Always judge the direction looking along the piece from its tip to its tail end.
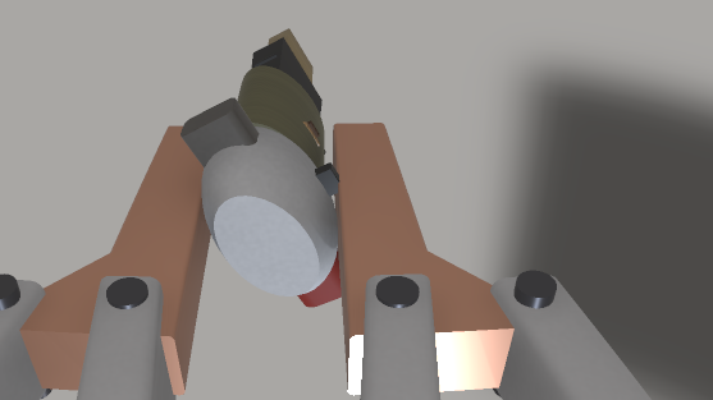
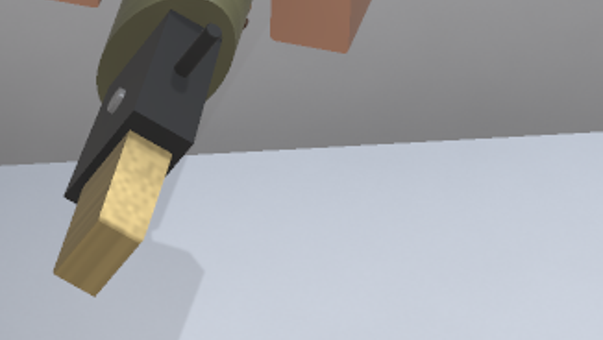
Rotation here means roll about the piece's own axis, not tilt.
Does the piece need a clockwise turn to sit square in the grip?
no
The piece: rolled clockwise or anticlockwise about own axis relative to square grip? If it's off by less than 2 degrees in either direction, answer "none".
clockwise
